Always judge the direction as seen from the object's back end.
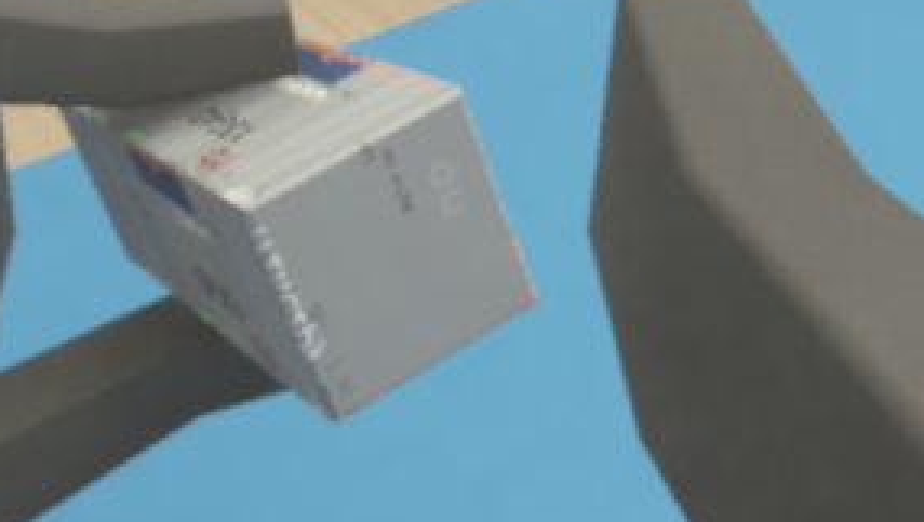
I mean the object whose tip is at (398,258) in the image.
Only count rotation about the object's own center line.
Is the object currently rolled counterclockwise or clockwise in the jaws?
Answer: Clockwise
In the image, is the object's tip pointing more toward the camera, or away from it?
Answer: Toward
